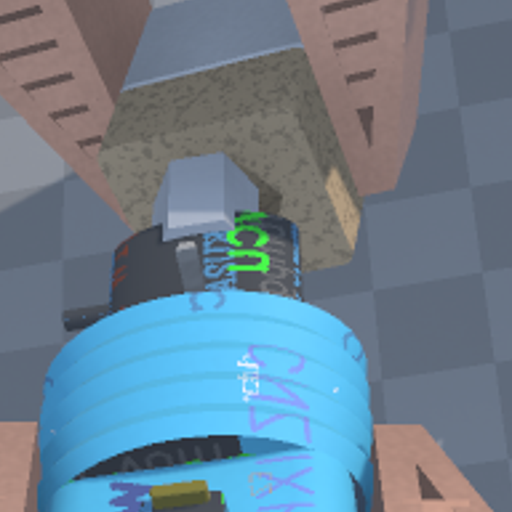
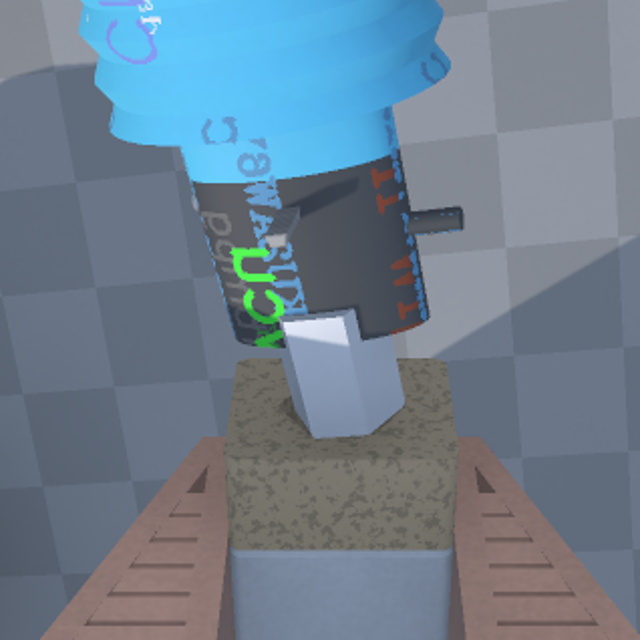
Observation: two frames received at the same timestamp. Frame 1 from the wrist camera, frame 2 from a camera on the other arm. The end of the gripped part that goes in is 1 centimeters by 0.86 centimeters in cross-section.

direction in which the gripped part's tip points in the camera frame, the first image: [0.02, -0.71, 0.71]
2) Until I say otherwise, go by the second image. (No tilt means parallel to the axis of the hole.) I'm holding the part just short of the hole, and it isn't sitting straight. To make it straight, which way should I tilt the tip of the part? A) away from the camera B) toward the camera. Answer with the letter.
B
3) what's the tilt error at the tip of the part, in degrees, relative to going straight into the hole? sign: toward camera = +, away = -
-2°
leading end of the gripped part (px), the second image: [350, 410]
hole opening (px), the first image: [226, 207]
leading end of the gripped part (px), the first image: [205, 194]
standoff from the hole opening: 1.1 mm
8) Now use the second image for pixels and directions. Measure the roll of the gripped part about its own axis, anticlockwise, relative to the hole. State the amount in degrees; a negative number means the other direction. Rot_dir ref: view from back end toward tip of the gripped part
-11
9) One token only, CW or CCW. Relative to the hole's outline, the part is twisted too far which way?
CW
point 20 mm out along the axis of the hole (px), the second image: [341, 189]
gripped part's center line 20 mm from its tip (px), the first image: [204, 323]
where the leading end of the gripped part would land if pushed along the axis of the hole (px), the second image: [350, 421]
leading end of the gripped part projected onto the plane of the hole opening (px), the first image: [207, 187]
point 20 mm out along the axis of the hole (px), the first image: [185, 351]
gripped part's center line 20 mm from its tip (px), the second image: [300, 196]
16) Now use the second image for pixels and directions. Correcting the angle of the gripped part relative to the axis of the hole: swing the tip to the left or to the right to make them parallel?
left
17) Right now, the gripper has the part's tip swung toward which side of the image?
Right
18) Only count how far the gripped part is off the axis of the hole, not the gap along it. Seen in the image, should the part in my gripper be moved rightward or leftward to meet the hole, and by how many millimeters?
Leftward, 0.8 mm
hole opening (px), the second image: [341, 405]
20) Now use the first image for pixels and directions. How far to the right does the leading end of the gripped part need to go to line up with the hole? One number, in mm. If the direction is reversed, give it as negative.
2.2
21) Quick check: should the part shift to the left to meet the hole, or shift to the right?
It should shift to the right.
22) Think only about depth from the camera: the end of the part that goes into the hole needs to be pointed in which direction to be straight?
Toward the camera
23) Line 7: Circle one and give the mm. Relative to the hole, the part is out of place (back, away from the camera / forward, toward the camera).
Forward, toward the camera, 1.8 mm
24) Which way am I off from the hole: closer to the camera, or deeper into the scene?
Closer to the camera.
